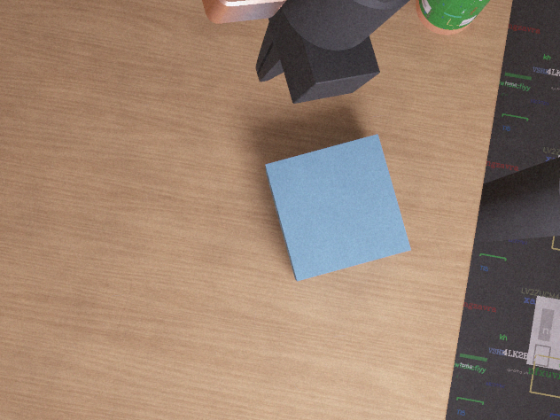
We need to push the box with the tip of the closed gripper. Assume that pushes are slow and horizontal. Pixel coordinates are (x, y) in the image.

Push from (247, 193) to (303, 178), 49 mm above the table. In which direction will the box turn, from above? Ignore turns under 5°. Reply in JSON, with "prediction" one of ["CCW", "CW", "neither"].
{"prediction": "CW"}

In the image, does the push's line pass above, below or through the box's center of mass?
Above it

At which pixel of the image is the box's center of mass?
(334, 209)

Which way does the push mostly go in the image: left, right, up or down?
right
